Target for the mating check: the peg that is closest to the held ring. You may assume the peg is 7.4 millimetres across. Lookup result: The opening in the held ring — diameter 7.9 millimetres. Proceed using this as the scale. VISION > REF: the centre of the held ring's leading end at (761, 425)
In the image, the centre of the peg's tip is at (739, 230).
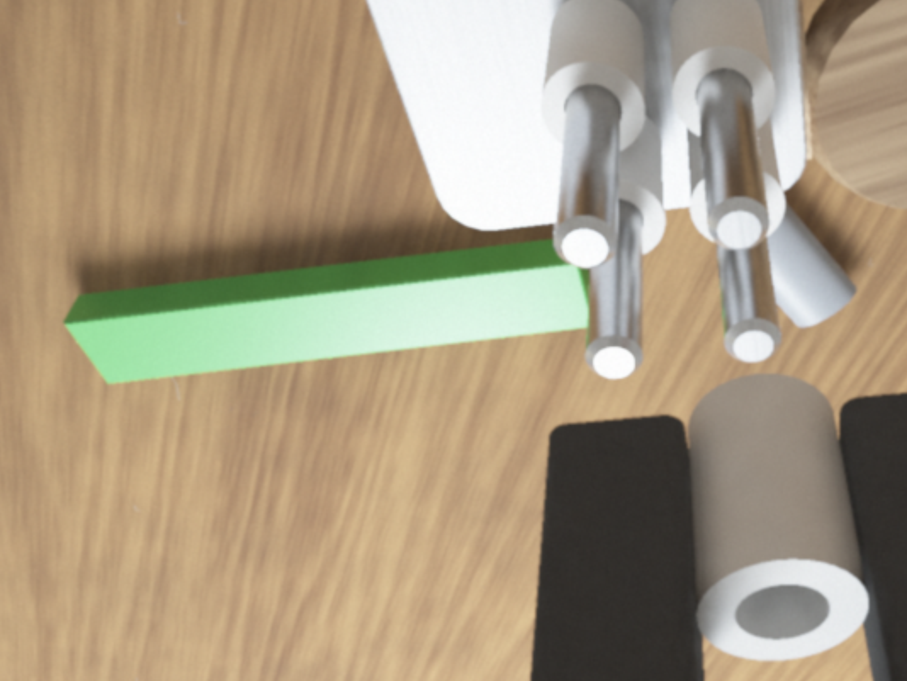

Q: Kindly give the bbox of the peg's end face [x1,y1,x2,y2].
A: [717, 211, 760, 247]

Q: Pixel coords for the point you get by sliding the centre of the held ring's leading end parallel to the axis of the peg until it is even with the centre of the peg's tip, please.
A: (739, 230)

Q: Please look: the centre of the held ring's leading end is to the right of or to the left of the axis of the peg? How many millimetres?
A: 0 mm
